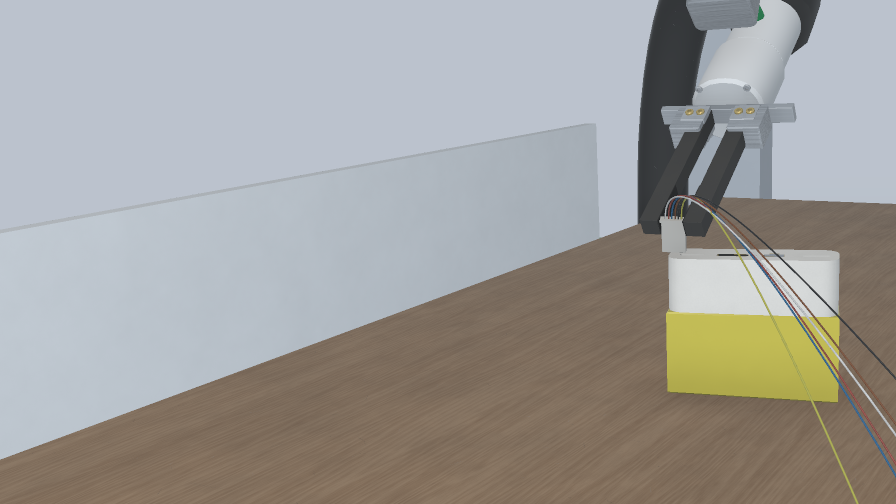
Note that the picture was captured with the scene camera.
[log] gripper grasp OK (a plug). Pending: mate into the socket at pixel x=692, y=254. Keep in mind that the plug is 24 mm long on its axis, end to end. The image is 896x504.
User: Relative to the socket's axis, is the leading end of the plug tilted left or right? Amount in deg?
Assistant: 1 degree right
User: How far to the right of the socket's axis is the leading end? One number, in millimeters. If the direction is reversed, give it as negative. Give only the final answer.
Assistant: -11.4
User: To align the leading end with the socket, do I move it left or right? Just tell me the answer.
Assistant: Right
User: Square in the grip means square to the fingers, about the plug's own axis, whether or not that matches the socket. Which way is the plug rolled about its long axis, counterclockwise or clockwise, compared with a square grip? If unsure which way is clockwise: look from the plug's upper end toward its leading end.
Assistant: Counterclockwise
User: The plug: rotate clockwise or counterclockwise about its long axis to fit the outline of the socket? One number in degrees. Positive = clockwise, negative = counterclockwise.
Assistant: 0
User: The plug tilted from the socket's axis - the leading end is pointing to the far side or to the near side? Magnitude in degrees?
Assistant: 20 degrees to the far side
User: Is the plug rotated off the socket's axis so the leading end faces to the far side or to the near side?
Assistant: Far side
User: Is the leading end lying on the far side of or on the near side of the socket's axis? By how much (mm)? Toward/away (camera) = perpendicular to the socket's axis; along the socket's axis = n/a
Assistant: Can't tell exactly from this view: somewhere between 11.0 mm to the near side and 3.0 mm to the far side. I'd look again from closer, or from another side.
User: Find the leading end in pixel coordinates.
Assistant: (674, 250)
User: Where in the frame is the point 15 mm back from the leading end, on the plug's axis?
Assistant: (673, 230)
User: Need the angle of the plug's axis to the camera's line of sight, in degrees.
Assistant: 58
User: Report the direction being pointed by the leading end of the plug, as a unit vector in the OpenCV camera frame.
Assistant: [0.14, 0.85, 0.51]
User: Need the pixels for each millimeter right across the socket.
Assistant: 1.6
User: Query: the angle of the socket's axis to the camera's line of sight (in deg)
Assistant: 78
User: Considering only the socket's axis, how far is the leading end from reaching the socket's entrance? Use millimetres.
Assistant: 3.4 mm
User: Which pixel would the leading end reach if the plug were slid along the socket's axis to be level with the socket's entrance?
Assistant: (674, 256)
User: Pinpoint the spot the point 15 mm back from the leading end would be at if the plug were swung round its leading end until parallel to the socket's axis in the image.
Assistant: (674, 228)
